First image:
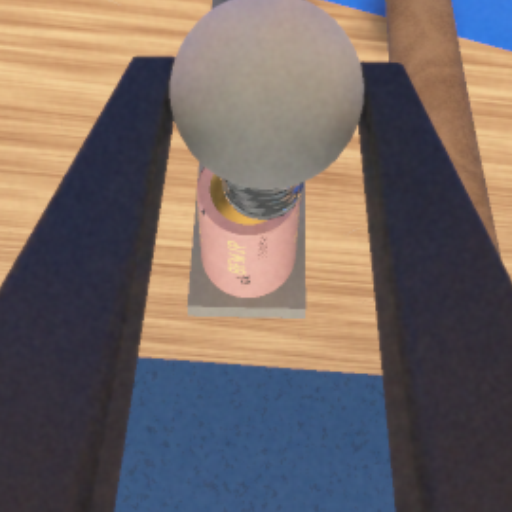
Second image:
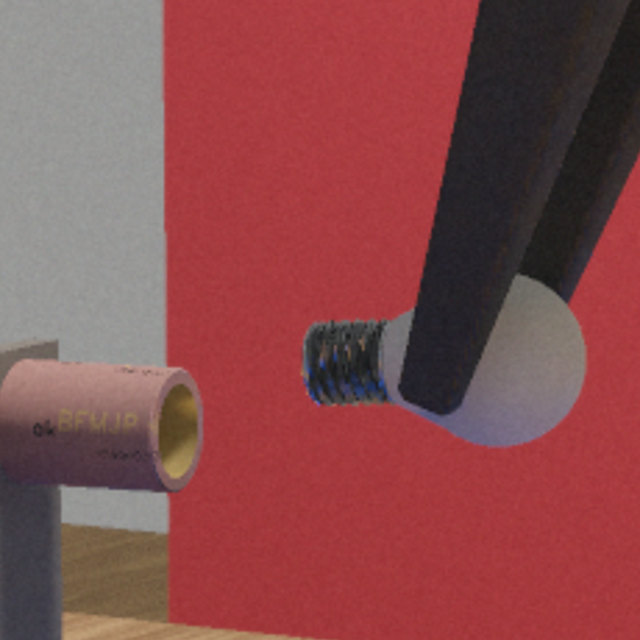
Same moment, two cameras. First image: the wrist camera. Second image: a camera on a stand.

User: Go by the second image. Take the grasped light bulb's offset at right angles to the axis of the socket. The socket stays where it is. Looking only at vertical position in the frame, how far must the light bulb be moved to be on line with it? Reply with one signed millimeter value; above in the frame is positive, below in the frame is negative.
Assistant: -12.1 mm
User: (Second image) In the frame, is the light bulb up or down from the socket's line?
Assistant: It's up from the line in the frame.
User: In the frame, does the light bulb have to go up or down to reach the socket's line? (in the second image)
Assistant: It has to go down in the frame.
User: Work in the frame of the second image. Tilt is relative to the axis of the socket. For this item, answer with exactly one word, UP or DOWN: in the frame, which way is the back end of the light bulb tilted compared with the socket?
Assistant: UP
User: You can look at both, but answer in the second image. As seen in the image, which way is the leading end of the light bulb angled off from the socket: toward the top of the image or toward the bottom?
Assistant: bottom
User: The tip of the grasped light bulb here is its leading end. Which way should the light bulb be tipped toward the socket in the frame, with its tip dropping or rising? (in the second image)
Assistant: rising
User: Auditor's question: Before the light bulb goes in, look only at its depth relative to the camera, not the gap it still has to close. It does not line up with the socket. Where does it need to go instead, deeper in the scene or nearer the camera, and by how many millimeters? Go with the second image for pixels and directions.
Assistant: Deeper in the scene, 4.4 mm
